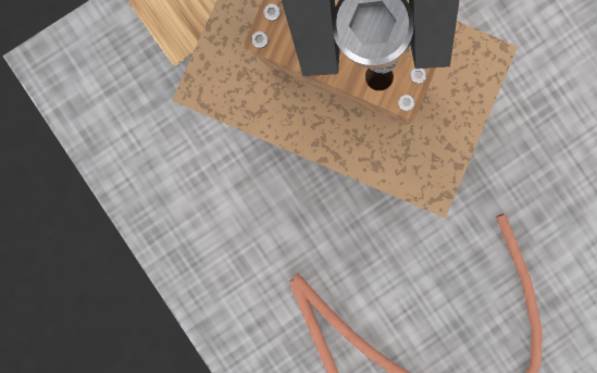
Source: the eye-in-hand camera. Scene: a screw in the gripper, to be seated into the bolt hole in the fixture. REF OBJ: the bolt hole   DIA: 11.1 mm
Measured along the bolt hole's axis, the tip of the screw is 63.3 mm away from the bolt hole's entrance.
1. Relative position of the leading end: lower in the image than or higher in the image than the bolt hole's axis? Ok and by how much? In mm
3.0 mm lower
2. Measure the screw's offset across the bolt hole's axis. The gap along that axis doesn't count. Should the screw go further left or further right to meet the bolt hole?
left
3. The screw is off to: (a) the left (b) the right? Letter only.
b
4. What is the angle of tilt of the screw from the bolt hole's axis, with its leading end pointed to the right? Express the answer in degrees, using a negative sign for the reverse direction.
1.8
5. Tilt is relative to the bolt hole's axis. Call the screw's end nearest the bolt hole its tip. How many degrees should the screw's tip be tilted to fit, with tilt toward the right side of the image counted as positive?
-1.8°
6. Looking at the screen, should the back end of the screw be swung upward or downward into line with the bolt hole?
upward
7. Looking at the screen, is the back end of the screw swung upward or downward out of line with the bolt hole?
downward
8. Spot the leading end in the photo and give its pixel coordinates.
(382, 55)
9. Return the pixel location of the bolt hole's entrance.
(379, 76)
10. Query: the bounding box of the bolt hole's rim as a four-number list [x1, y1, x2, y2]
[365, 62, 393, 91]
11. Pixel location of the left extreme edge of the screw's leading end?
(364, 55)
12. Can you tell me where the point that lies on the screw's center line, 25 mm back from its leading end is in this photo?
(378, 43)
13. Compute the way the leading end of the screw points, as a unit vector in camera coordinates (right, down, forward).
[0.01, -0.03, 1.00]
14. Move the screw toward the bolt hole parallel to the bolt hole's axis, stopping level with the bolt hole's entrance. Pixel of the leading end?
(382, 84)
